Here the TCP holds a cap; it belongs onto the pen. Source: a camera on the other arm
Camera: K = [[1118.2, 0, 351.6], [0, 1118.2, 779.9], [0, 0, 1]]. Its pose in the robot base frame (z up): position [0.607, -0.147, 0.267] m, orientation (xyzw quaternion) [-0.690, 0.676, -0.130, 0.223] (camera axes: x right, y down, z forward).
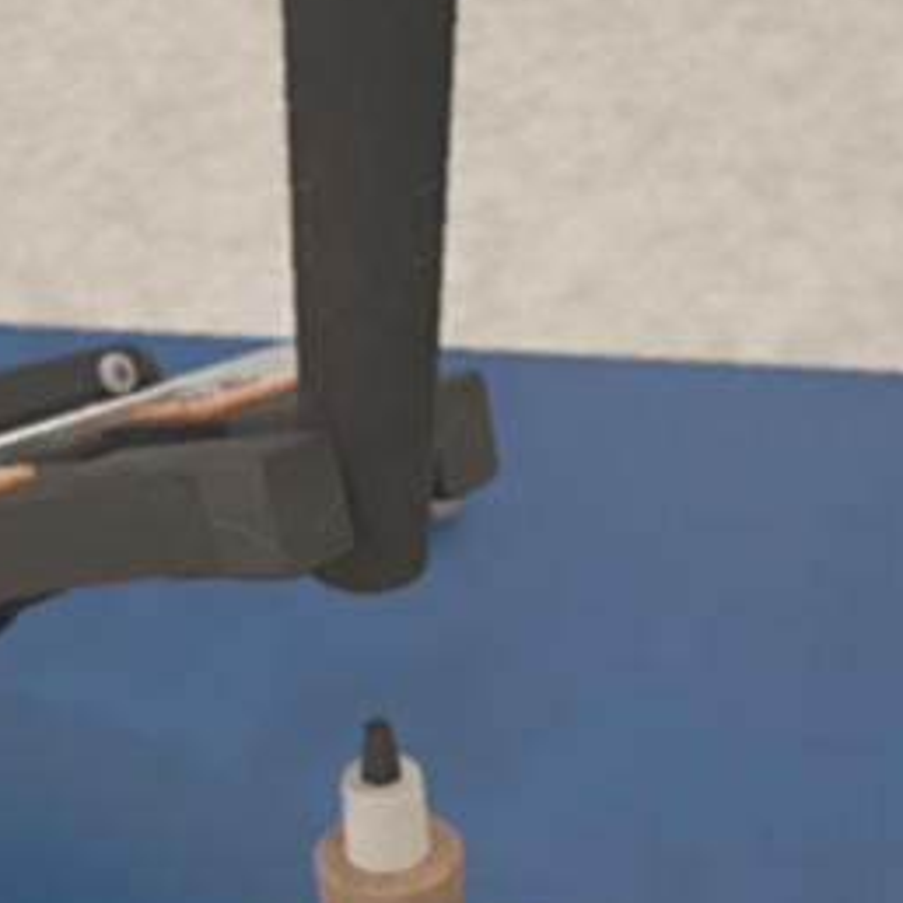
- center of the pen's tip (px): [377, 724]
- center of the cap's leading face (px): [366, 559]
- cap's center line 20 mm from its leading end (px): [367, 369]
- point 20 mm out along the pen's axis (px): [363, 553]
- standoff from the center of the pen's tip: 19.2 mm
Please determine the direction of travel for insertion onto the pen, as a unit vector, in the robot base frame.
[-0.47, 0.00, -0.88]
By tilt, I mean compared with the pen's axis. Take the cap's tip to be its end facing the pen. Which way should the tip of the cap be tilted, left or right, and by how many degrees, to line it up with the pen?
Right, 4 degrees
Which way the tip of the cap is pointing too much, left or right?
It points too much to the left.
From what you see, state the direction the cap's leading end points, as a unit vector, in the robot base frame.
[-0.27, 0.10, -0.96]
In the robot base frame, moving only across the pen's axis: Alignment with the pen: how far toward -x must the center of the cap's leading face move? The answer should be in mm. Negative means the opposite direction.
0.1
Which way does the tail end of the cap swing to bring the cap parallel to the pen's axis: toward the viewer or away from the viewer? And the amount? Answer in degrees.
13° away
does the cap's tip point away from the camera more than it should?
yes
